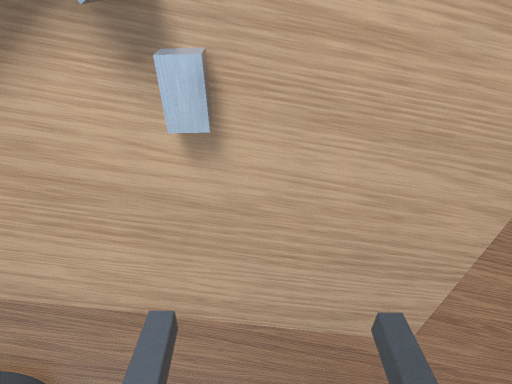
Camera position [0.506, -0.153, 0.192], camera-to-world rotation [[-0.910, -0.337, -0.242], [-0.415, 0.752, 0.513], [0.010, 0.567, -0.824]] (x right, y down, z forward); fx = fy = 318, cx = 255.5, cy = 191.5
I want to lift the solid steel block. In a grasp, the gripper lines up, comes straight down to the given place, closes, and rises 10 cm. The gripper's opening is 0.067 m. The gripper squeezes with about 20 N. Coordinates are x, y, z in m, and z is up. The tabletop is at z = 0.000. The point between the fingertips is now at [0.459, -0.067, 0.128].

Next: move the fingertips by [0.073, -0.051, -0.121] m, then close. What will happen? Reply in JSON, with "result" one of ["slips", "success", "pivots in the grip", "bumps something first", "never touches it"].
{"result": "never touches it"}
